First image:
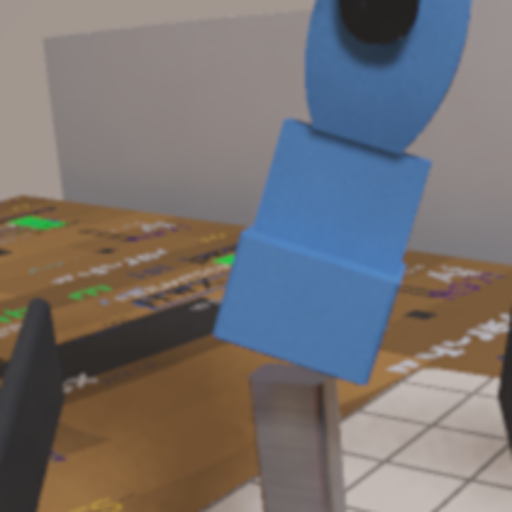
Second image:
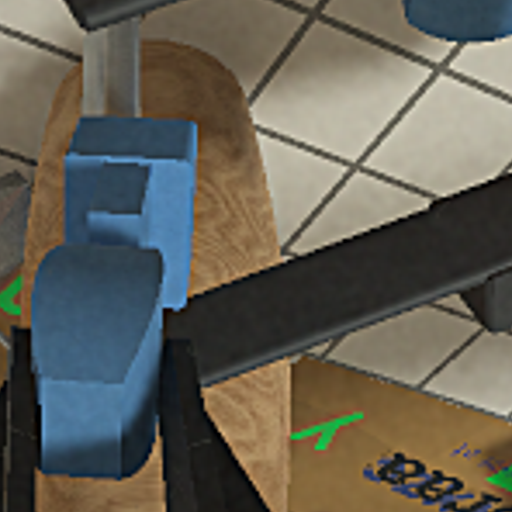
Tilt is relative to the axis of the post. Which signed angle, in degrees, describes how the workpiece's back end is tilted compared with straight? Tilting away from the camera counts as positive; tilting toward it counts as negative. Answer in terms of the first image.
+2°

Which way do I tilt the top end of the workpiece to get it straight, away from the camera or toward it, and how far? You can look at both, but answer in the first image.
Toward the camera, 2 degrees

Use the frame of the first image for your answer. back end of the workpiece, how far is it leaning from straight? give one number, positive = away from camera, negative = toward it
+2°

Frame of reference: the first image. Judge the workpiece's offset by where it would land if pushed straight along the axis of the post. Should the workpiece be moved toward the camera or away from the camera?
away from the camera

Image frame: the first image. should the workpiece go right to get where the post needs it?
no

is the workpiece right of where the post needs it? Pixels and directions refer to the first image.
yes

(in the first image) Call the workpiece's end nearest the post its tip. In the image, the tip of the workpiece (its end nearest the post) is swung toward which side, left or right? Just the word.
left
